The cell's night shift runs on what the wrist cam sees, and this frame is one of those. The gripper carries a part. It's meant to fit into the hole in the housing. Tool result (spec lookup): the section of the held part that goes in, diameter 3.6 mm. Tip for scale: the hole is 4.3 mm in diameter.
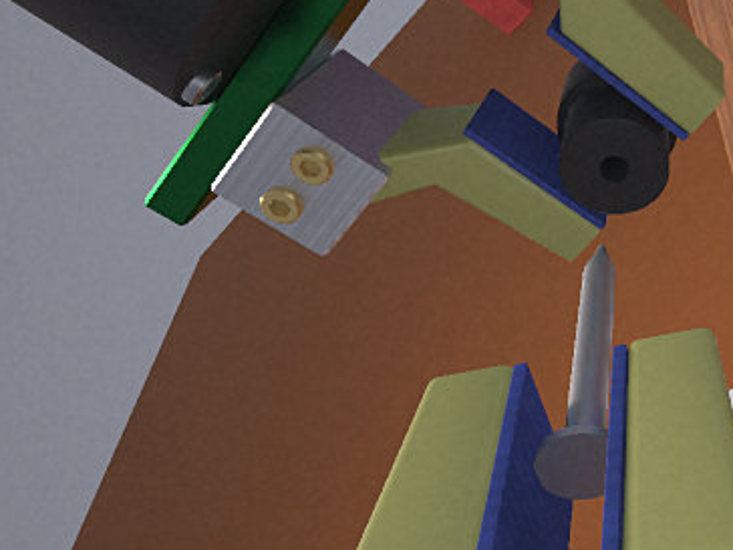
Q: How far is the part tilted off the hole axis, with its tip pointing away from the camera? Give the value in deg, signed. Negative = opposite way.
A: 0
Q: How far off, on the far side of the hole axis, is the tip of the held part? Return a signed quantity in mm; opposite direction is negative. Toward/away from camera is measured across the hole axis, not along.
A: -2.4
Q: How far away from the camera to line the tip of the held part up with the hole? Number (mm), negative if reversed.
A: 2.4
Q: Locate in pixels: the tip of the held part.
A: [602, 246]
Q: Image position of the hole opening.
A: [614, 169]
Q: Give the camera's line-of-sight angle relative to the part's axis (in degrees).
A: 33
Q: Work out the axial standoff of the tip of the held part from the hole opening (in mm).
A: 23.9
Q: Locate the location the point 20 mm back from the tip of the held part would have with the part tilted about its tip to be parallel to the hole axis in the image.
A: [592, 357]
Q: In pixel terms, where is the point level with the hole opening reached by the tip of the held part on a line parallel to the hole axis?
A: [610, 154]
